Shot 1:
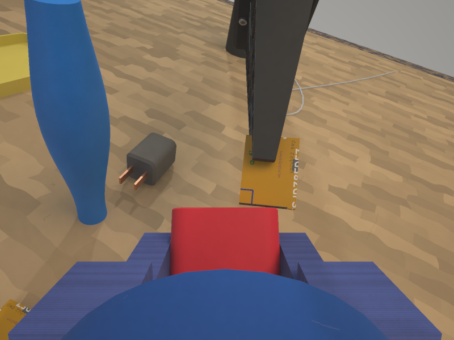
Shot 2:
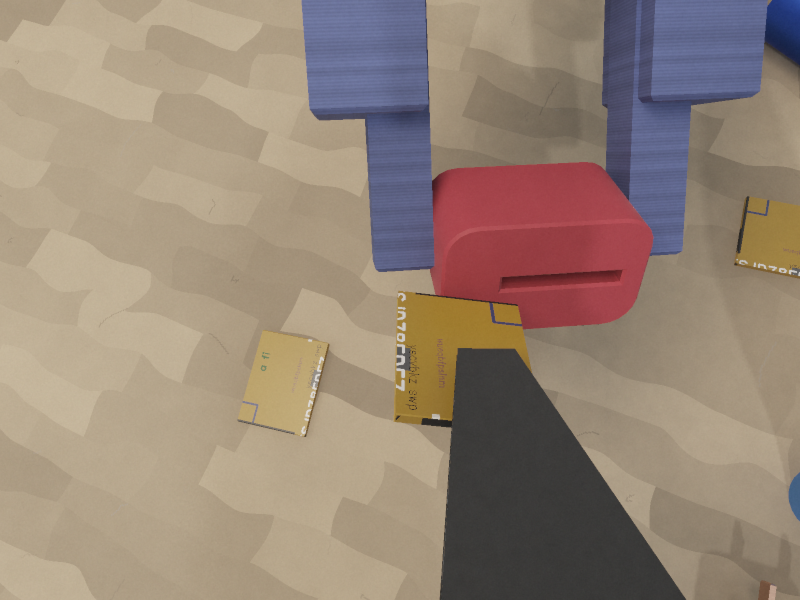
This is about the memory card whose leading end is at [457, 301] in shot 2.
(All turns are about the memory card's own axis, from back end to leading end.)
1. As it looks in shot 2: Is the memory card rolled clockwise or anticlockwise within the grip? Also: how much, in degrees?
8° clockwise
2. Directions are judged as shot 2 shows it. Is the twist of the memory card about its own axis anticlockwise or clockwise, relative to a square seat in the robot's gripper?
Clockwise
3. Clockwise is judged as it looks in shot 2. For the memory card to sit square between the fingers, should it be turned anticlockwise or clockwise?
Anticlockwise
